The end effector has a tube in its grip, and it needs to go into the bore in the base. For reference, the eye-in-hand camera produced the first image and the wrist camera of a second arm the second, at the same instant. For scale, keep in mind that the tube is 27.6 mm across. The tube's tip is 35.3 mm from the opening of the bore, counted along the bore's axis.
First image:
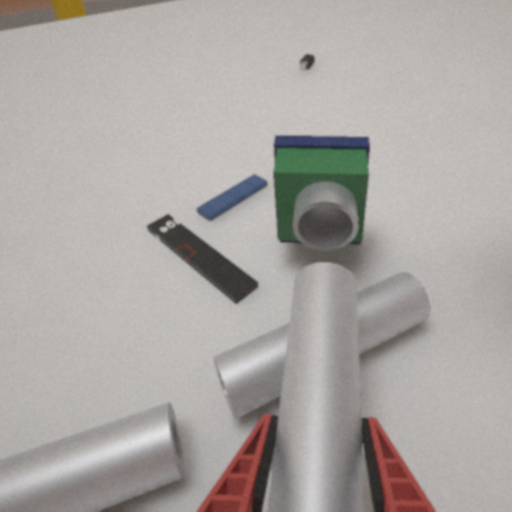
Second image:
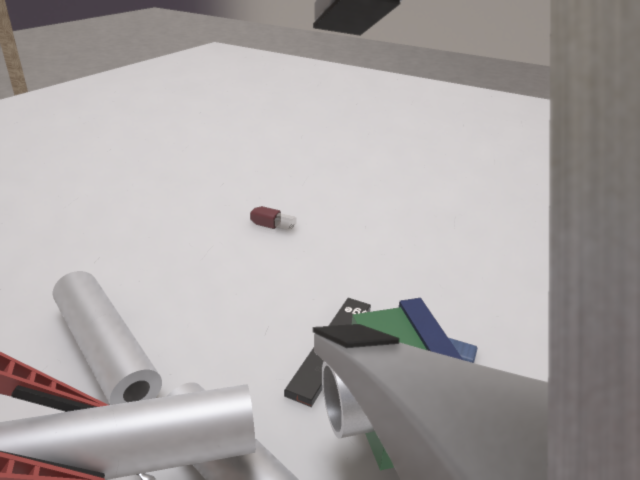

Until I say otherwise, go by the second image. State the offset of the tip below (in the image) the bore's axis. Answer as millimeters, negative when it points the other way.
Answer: 1.7
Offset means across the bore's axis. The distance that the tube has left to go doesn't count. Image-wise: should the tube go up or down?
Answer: Up
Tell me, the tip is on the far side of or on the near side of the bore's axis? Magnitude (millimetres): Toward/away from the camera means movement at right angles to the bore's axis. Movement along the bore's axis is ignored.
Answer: 1.6 mm to the far side
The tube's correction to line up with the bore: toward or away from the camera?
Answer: Toward
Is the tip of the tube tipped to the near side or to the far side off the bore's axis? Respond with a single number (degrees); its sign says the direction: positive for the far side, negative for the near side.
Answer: -1
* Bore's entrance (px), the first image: [325, 227]
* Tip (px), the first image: [325, 284]
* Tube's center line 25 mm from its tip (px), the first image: [323, 332]
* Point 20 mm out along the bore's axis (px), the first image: [325, 255]
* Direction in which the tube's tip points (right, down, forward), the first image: [0.05, -0.61, 0.79]
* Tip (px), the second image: [251, 417]
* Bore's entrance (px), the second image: [331, 398]
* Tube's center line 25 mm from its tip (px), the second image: [190, 428]
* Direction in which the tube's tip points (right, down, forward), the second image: [0.97, -0.09, 0.22]
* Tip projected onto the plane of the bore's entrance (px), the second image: [331, 402]
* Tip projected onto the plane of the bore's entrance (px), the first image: [325, 230]
